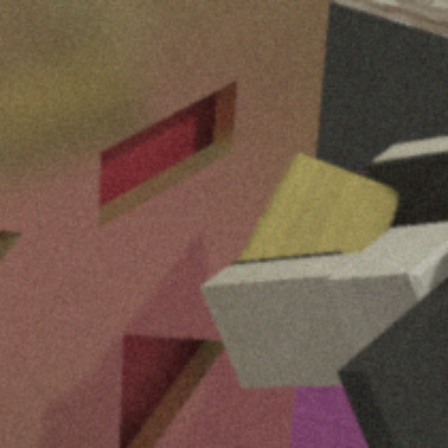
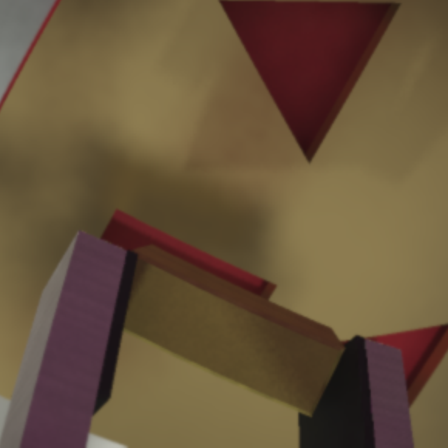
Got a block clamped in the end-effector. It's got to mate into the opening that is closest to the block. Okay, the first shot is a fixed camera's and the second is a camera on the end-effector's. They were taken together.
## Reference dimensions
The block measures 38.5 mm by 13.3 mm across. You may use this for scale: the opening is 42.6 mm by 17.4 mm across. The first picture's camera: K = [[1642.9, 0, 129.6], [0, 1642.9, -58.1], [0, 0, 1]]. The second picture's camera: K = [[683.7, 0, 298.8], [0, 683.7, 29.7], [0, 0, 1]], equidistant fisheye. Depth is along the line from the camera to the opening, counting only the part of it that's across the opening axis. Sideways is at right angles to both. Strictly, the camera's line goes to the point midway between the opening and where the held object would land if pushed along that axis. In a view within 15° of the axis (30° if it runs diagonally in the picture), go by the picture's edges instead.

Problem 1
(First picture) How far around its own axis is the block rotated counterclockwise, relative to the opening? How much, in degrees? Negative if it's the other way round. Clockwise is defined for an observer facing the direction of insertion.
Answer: 3
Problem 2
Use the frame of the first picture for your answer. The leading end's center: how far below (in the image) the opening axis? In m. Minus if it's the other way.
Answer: 0.007
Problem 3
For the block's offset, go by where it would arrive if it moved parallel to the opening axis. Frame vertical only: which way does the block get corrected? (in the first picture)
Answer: Toward the top
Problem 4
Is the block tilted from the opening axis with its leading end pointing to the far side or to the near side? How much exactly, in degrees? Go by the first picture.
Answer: 23° to the near side
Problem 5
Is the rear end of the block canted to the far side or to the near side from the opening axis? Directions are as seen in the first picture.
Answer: Far side
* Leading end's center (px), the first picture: [259, 231]
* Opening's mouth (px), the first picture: [170, 151]
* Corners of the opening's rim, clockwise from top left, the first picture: [100, 152], [237, 79], [232, 151], [98, 229]
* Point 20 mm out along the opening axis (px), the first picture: [248, 188]
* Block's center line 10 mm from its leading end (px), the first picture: [307, 250]
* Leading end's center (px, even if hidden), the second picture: [227, 317]
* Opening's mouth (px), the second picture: [181, 280]
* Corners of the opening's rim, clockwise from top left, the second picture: [116, 208], [277, 285], [242, 342], [81, 271]
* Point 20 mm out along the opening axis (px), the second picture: [194, 320]
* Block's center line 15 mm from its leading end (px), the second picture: [223, 329]
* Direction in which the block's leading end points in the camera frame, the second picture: [-0.06, 0.27, 0.96]
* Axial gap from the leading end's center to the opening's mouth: 0.026 m
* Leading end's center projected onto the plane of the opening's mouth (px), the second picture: [206, 266]
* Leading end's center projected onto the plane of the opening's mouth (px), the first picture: [158, 182]
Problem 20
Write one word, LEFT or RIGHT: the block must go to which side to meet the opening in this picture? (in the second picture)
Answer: LEFT
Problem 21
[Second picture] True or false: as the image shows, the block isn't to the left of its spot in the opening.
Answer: True
